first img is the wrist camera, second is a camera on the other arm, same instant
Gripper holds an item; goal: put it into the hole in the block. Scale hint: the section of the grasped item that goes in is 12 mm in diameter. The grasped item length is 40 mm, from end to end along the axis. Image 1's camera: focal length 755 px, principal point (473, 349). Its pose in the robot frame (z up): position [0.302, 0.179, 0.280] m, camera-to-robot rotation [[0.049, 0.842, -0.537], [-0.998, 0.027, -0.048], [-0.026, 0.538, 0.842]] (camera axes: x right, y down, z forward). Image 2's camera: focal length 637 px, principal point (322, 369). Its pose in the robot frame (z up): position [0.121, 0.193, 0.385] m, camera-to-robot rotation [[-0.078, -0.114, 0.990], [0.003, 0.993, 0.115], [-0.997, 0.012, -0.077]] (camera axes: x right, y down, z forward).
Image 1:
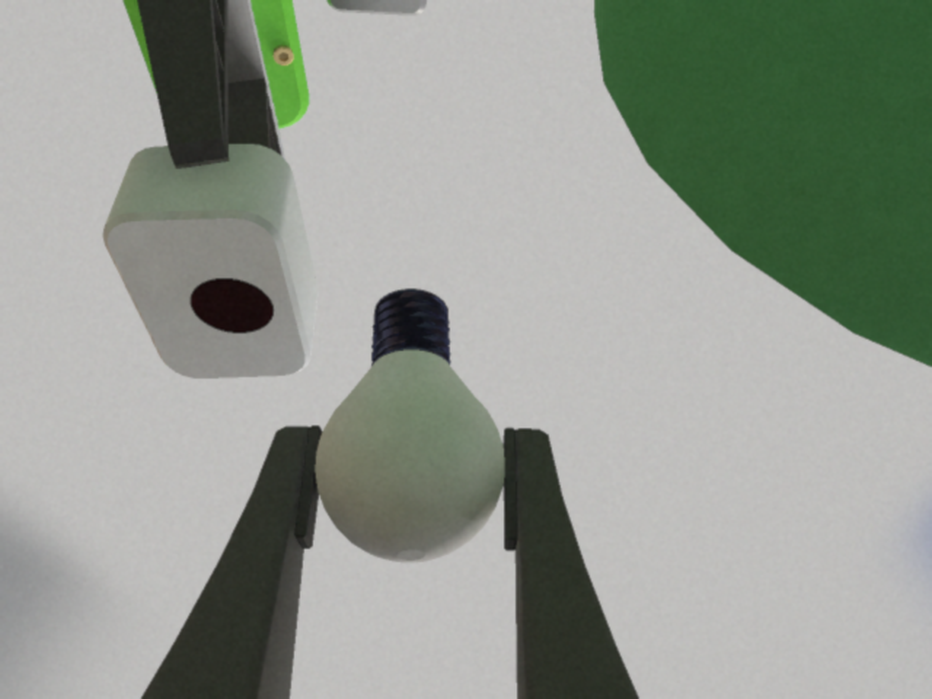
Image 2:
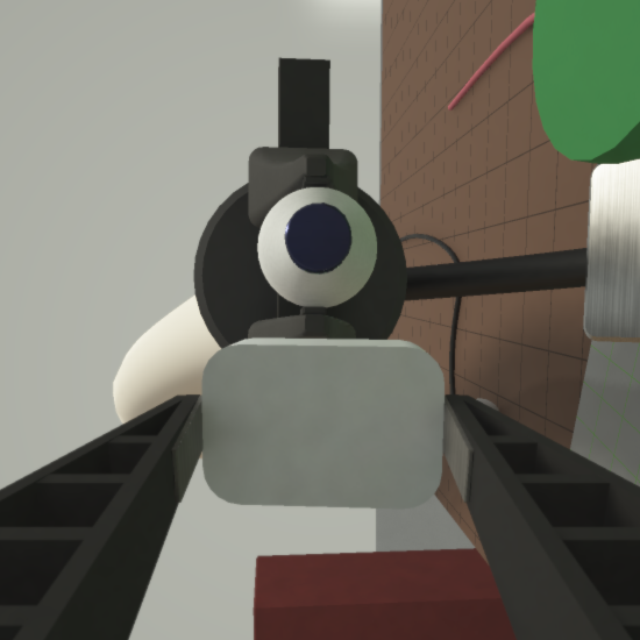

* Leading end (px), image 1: (411, 311)
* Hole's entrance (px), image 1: (232, 306)
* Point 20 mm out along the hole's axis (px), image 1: (210, 413)
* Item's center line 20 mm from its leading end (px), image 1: (411, 420)
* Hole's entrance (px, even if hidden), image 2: (326, 394)
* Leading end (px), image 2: (318, 236)
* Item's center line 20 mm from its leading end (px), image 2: (317, 246)
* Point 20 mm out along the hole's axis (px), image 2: (331, 379)
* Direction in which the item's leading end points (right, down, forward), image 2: [0.01, 0.11, -0.99]
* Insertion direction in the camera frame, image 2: [-0.05, 0.11, -0.99]
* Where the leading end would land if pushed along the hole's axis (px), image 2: (318, 236)
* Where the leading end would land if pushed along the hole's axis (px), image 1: (411, 308)
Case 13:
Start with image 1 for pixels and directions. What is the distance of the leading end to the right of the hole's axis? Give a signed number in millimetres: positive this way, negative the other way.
27.2
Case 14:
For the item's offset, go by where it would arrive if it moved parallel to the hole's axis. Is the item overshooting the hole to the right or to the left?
right
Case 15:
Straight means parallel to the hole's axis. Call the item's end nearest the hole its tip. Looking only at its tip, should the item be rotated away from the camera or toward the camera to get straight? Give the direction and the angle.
Away from the camera, 4°
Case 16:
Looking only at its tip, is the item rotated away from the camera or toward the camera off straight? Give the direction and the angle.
Toward the camera, 4°
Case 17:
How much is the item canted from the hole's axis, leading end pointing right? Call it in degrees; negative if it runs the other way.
-1
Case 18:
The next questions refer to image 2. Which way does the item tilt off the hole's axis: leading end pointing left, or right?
Right
